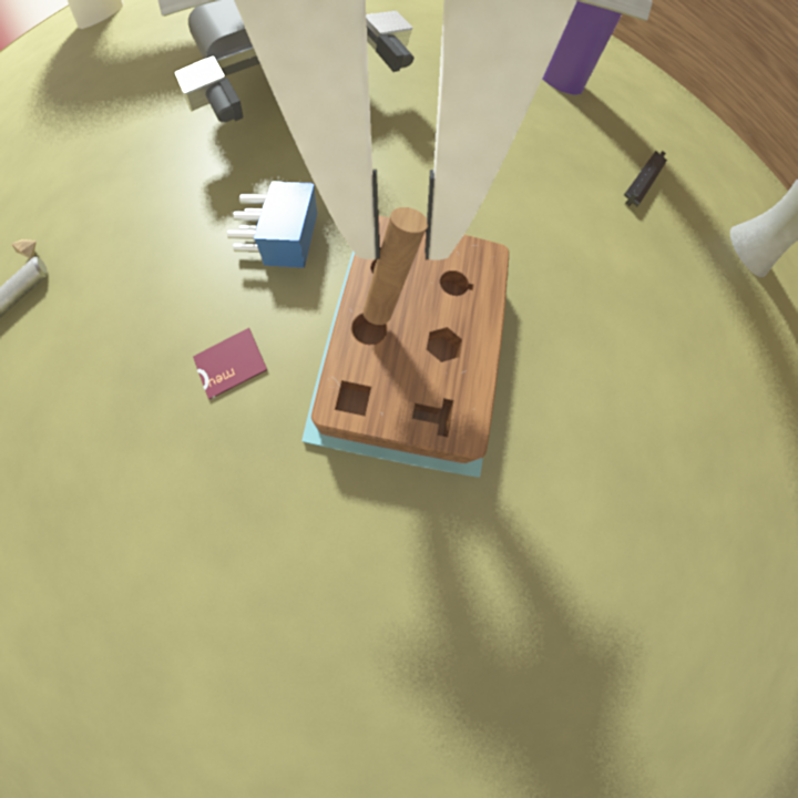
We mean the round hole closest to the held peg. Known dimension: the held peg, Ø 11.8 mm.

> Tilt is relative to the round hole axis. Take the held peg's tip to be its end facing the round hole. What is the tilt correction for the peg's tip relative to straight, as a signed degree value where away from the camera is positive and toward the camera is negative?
+11°
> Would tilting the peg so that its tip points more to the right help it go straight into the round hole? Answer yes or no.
yes
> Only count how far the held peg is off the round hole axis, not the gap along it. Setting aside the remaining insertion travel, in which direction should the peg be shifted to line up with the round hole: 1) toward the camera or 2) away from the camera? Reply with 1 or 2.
1
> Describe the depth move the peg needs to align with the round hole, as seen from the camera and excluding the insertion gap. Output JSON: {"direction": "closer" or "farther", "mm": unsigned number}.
{"direction": "closer", "mm": 2.9}
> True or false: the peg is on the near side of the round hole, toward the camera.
False
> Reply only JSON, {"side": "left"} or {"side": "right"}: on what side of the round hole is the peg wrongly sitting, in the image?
{"side": "right"}
